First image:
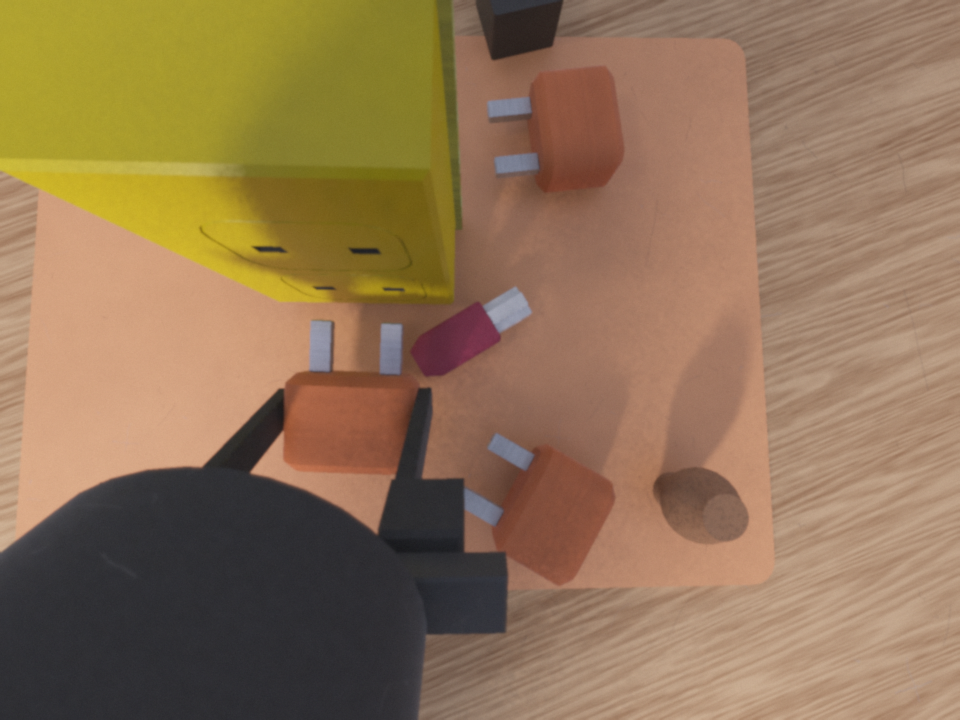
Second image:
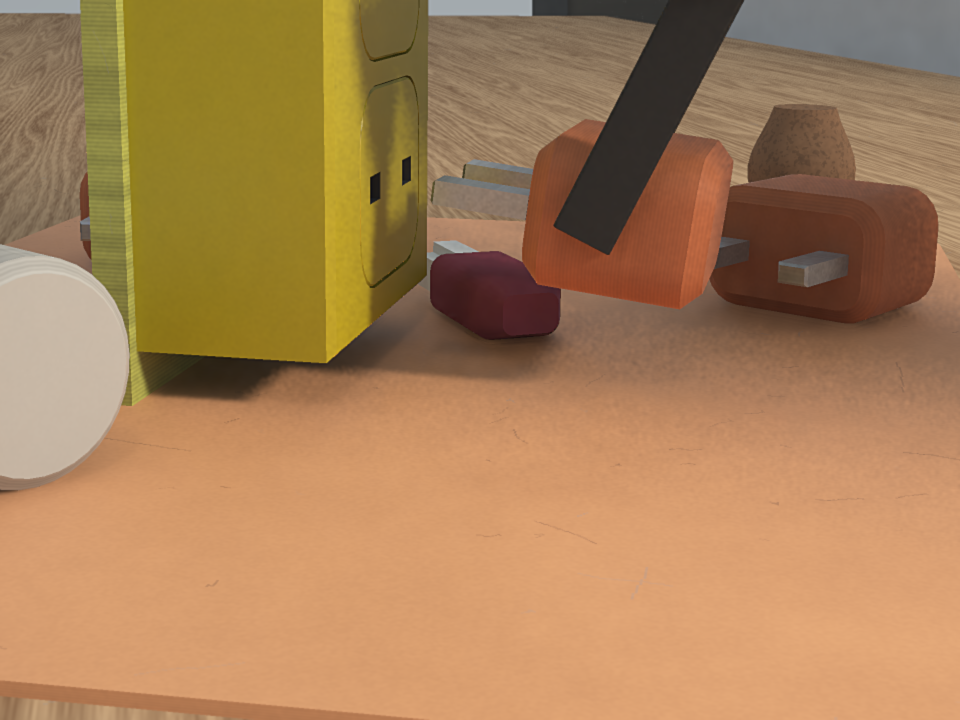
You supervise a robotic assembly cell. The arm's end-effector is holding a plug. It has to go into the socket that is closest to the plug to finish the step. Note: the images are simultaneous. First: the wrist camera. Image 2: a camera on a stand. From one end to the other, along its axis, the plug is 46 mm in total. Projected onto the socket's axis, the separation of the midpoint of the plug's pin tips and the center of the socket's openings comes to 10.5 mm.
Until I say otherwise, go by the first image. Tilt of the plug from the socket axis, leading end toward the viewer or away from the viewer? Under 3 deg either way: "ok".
toward

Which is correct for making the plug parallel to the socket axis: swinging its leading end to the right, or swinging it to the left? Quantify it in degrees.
0 deg

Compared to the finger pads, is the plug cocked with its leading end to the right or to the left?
right

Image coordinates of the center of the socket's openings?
(359, 288)

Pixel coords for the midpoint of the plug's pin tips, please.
(357, 321)

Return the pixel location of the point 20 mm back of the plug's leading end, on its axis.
(355, 384)

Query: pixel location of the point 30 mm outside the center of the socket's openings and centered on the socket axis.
(356, 383)

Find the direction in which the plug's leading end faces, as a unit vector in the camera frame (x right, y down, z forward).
[0.04, -1.00, -0.04]

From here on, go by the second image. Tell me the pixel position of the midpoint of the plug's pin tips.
(451, 180)

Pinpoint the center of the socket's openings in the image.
(391, 178)

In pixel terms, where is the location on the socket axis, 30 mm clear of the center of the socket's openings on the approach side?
(564, 186)

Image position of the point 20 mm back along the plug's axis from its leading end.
(565, 199)

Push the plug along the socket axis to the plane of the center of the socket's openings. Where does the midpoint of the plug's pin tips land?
(391, 177)

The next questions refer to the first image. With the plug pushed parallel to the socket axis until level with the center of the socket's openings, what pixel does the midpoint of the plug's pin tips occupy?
(358, 288)

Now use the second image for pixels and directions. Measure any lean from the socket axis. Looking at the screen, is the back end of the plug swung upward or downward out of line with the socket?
downward

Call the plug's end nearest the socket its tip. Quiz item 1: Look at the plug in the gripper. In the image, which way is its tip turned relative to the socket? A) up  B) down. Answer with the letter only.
A
